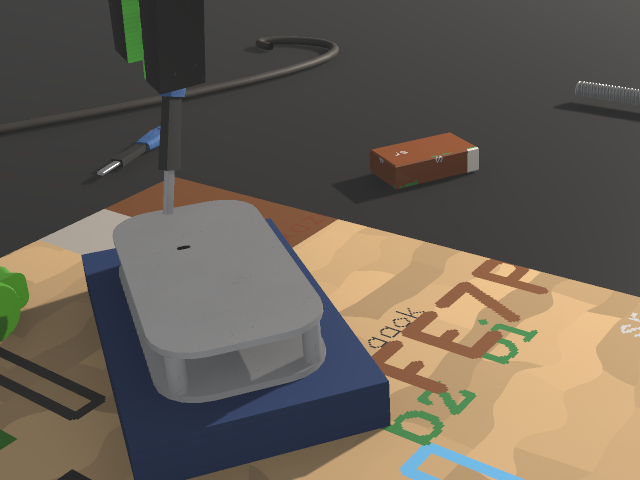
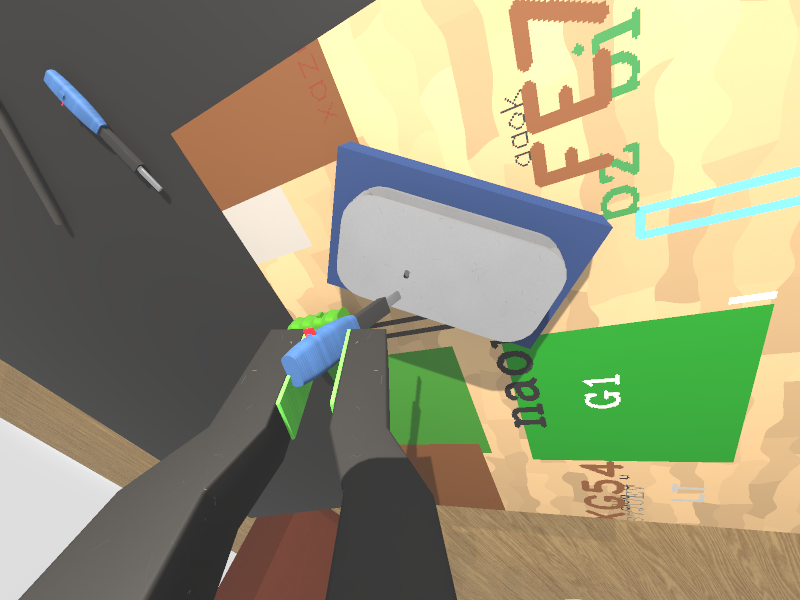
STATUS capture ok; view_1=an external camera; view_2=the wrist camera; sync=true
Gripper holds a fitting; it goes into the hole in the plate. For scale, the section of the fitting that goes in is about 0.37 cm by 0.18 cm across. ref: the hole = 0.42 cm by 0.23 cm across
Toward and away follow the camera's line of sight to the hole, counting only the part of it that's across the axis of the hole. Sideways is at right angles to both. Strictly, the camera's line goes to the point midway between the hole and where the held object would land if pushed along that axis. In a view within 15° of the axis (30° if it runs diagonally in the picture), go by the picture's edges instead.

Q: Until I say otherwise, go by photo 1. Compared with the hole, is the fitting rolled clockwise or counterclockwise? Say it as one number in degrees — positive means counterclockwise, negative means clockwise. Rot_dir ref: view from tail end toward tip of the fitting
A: 38
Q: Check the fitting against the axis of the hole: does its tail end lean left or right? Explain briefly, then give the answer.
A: Tip at (167, 213)
30 mm back along its center line: (171, 112)
If it were straight, that would be at (154, 117)
The difference has a component of 17.7 px right
At about 3.52 px/mm, that's 17.7 / 3.52 = 5.0 mm
Its tail end leans asin(5.0 / 30) = 10° that way, so its tip points left
=> Right
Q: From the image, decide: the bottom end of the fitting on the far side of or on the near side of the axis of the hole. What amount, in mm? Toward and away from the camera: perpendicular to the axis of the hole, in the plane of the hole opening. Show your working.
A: Photo 1: tip at (167, 213), hole at (183, 247)
Photo 2: tip at (398, 295), hole at (406, 274)
Let g be the gap along the axis, d the offset away from photo 1's camera, and s the offset to the right in photo 1
s ≈ -3.2 mm
In photo 1 it looks 10.6 mm out along the axis: 0.9 g + 0.43 d = 10.6
In photo 2 it looks 0.4 mm across the axis (right is positive): -1.0 d - 0.01 s = 0.4
Solving: g = 12.0 mm, d = -0.4 mm
=> 0.4 mm to the near side
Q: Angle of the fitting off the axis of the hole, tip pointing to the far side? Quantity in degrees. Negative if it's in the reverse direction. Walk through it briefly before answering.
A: If it were straight, the fitting would be seen about 67° from end-on
It's seen about 81° from end-on
Its tail end leans 81 - 67 = 14° to the far side, so its tip points to the near side
=> -14
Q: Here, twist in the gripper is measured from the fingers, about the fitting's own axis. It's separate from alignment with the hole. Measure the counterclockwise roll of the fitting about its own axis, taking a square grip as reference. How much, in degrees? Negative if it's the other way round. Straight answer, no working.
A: 19
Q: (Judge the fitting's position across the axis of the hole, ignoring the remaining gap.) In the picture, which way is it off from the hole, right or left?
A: left
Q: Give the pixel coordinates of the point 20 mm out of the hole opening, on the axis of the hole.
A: (175, 186)
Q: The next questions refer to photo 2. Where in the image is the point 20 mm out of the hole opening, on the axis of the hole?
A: (395, 299)
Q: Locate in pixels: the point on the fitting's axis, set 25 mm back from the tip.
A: (368, 316)
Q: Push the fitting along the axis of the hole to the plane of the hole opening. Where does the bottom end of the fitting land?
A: (404, 280)
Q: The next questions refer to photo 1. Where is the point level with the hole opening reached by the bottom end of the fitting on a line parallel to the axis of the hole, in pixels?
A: (173, 249)
